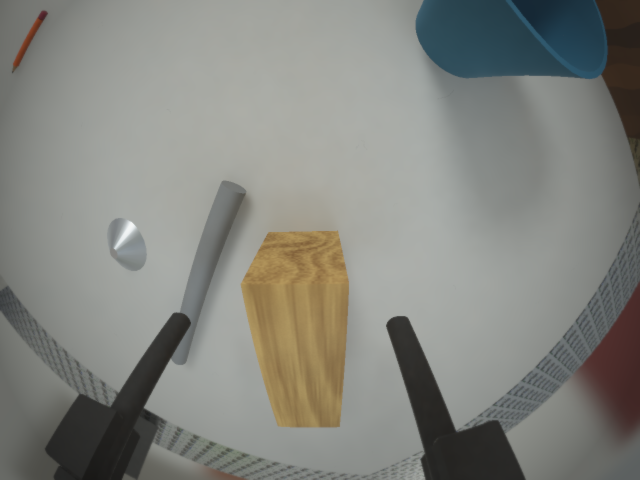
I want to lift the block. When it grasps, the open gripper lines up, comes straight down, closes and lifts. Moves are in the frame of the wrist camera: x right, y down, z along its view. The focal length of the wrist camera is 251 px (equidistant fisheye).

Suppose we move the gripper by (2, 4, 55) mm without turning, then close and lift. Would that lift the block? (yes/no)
yes

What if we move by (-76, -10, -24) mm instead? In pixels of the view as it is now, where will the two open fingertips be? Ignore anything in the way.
(68, 294) and (204, 316)

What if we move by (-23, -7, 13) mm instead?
(167, 297) and (334, 303)

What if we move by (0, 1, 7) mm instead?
(197, 317) and (382, 320)

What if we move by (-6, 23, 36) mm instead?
(213, 335) and (360, 339)

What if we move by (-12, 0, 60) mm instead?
(215, 294) and (346, 296)

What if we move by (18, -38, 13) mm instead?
(229, 245) and (414, 243)

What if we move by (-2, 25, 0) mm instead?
(194, 362) and (378, 369)

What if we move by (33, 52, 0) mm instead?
(261, 410) and (433, 401)
